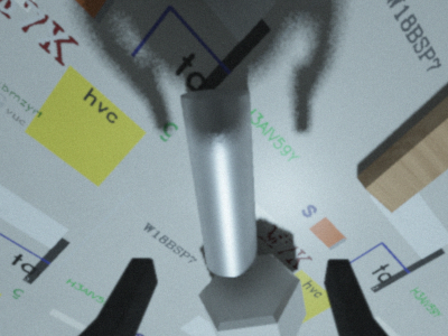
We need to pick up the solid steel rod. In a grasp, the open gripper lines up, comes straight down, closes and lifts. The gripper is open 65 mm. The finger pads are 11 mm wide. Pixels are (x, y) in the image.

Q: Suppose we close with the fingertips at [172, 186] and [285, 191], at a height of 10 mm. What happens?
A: It's held firmly, and lifts cleanly.
